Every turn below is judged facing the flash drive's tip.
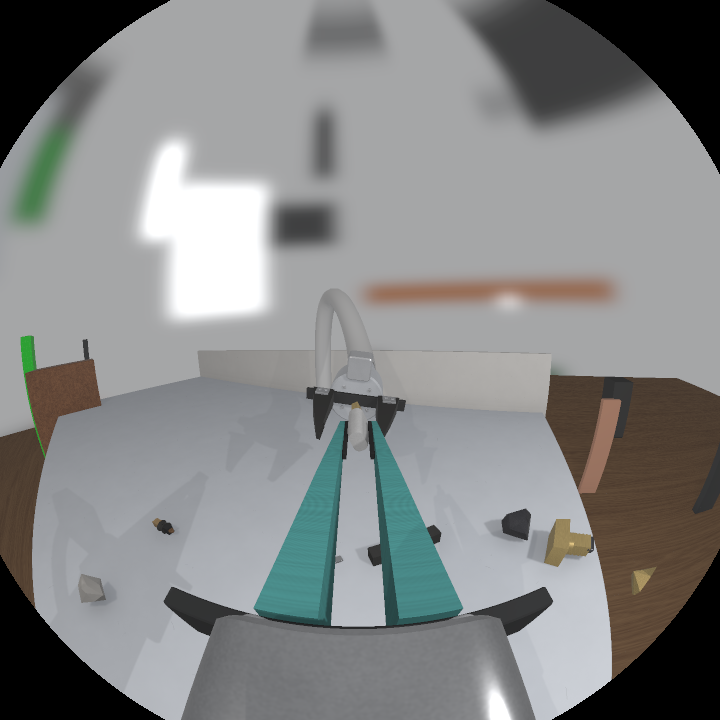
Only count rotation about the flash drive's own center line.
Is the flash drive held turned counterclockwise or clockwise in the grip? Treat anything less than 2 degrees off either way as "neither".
Clockwise
